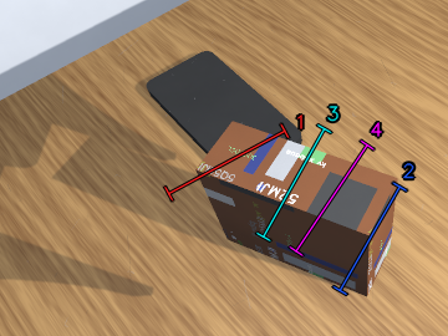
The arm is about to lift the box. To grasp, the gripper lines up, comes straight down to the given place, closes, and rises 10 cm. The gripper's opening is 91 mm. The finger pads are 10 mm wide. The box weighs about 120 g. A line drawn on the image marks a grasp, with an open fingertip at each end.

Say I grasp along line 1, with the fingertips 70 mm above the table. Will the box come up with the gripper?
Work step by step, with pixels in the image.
Open fingertips: [168, 193] and [284, 131]
Way in: clear.
The fingers overlap it by 19 mm from their tips.
They meet a corner or a slope.
That's too steep for friction to hold.
Answer: No
